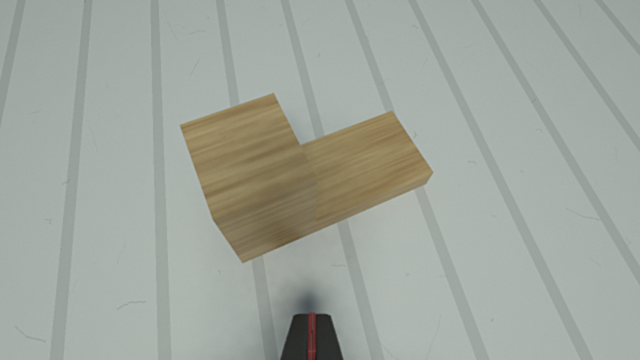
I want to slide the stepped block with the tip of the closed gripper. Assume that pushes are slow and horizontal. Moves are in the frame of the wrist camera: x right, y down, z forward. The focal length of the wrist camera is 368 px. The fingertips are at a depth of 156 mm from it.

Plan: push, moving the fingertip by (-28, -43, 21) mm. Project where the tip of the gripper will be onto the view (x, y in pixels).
(255, 214)

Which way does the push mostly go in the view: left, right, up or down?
up

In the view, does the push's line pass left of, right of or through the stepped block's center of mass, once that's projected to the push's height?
Left of it

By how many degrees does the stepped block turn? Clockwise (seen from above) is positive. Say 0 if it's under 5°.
8

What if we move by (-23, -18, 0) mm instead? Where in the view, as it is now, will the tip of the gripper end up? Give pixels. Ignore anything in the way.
(258, 276)
